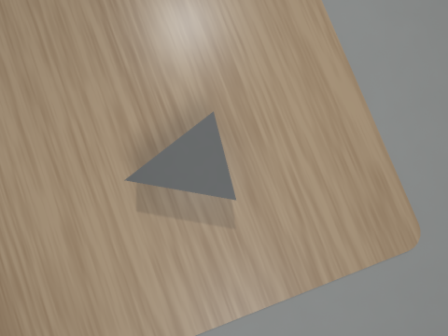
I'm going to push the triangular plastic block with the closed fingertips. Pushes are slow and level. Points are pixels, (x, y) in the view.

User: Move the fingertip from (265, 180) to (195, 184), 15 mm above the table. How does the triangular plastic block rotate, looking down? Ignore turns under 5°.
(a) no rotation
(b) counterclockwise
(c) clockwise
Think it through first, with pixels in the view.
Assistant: In the view, it goes mostly left.
The center of mass is at (192, 164).
The push's line passes below the center of mass.
Pushing left, below the center of mass, turns it clockwise.
Answer: c
